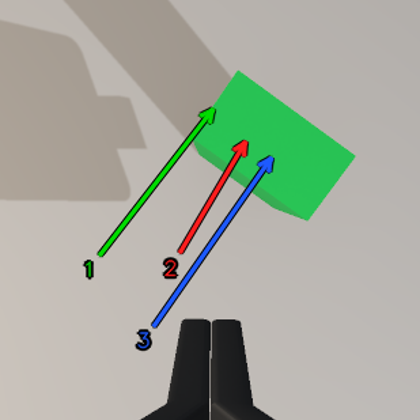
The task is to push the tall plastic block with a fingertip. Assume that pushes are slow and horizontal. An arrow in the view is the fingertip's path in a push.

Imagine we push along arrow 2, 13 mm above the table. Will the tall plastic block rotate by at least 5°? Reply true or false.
true
